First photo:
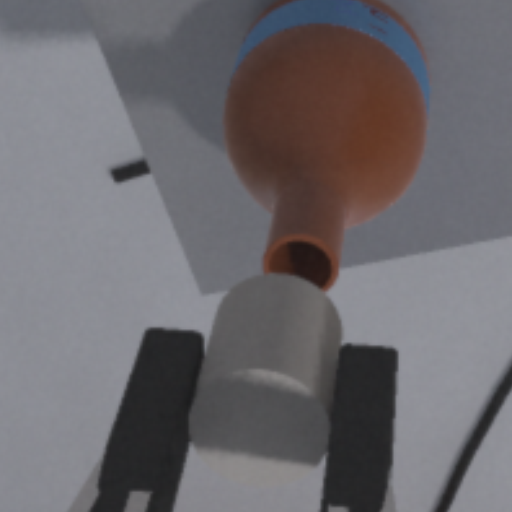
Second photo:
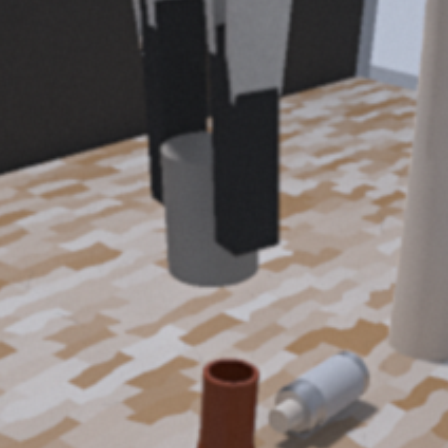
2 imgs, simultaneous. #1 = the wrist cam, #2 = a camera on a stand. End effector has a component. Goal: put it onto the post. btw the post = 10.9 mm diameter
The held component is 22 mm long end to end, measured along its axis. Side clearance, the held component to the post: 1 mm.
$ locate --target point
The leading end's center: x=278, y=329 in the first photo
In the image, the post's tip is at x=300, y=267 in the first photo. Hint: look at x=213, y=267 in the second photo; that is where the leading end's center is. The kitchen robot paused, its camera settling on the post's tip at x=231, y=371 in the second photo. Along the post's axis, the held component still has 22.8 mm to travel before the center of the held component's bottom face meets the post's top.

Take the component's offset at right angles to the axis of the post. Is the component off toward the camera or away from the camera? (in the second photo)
toward the camera

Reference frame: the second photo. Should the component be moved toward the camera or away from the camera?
away from the camera

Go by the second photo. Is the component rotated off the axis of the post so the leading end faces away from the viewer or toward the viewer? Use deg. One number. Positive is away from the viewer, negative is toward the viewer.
2

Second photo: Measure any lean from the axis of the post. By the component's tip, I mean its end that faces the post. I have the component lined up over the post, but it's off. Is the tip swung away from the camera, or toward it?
Away from the camera.

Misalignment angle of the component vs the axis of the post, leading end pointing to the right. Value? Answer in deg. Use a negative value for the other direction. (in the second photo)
5

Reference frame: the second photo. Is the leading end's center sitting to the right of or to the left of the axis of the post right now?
Left
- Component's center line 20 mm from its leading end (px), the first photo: x=261, y=418
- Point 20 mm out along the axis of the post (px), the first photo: x=285, y=352
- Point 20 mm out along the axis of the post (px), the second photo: x=238, y=275
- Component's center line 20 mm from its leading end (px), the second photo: x=210, y=161
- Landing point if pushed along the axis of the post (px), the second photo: x=207, y=379
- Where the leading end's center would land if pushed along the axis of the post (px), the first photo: x=296, y=232
